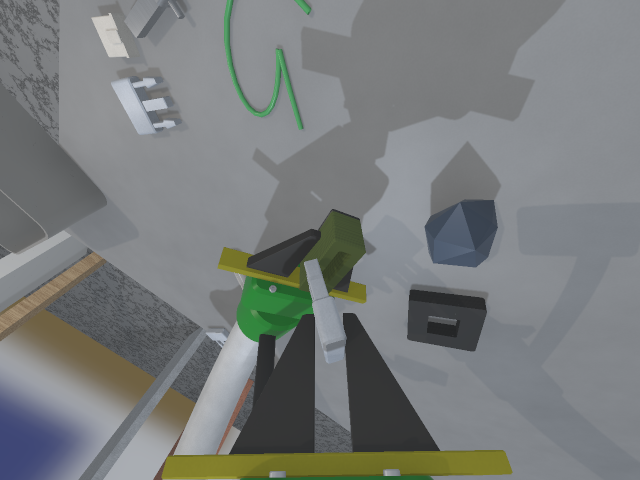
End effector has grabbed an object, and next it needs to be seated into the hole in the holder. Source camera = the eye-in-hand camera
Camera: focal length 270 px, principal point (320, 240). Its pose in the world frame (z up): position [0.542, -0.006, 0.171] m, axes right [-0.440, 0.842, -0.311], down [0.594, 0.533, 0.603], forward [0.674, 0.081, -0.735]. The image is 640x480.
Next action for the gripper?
Swing the object's tail end 14 deg left and 7 deg toward the camera, pivoting on its leading end. Turn it 30 deg clockwise, as seen from its tail end. Shift the object 9 mm right and 2 mm away from the camera. Then guide it straight in.
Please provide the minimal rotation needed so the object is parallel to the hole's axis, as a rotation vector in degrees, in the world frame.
[16, 0, 1]
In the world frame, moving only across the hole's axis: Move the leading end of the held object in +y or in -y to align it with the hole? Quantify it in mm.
+y, 8 mm
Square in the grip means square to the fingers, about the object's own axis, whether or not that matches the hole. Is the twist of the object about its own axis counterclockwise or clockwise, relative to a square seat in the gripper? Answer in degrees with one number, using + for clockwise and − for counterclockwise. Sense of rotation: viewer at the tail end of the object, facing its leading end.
-1
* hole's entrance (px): (330, 272)
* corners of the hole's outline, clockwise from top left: (339, 250), (352, 254), (322, 290), (310, 287)
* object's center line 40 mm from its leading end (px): (335, 352)
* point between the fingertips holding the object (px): (328, 315)
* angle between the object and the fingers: 16 deg
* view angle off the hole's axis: 53 deg
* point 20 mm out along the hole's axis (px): (332, 305)
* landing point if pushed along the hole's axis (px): (312, 270)
